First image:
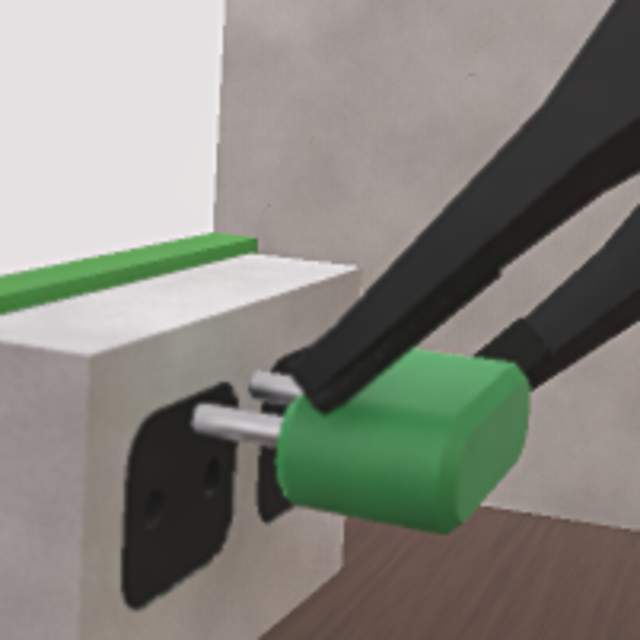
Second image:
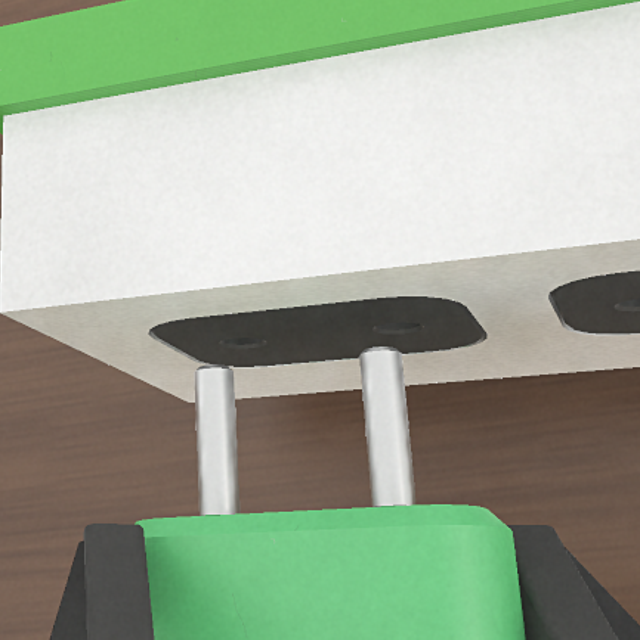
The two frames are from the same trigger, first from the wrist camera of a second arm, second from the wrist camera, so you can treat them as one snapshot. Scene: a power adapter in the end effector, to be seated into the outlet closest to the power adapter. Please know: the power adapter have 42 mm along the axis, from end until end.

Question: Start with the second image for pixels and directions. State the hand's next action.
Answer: Turn the power adapter 4° clockwise, as seen from its rear end. Shift the power adapter 2.9 mm right and 14.6 mm away from the camera. Then guide it straight in.
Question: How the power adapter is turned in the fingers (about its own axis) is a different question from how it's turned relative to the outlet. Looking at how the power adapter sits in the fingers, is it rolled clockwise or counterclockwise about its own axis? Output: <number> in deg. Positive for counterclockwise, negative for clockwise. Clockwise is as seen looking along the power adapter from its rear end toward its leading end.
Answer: 29
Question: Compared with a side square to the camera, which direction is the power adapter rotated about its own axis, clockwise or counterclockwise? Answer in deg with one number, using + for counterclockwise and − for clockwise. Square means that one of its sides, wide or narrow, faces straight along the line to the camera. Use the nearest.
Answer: 19
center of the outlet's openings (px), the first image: (184, 491)
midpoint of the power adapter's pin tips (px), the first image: (226, 400)
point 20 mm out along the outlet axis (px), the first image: (305, 514)
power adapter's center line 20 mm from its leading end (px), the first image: (350, 421)
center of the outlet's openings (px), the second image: (318, 336)
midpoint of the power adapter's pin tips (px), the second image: (294, 359)
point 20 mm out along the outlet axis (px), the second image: (331, 508)
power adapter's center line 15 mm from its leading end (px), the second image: (303, 501)
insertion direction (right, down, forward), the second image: [0.00, -0.92, 0.39]
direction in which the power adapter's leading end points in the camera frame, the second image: [0.00, -0.92, 0.38]
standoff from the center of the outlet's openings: 5.7 mm
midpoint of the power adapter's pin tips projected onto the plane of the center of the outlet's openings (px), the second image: (291, 307)
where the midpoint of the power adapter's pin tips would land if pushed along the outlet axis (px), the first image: (192, 395)
